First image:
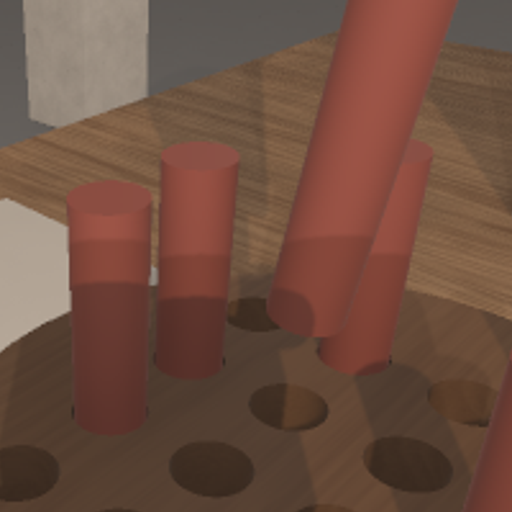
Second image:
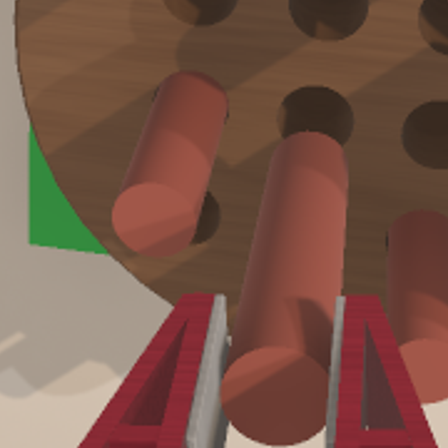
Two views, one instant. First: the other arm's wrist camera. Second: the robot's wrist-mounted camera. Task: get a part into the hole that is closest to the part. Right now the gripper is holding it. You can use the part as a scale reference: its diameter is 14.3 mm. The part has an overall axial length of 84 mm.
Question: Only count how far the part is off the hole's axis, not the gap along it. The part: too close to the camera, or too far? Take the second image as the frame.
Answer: Too close
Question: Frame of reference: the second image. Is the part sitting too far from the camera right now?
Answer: No
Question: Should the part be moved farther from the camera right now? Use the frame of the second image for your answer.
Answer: Yes
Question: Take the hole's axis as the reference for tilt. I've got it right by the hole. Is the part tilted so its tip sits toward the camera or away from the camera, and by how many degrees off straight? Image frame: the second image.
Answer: Tip away from the camera, 8.2°
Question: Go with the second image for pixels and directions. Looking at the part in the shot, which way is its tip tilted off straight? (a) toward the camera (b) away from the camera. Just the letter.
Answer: b
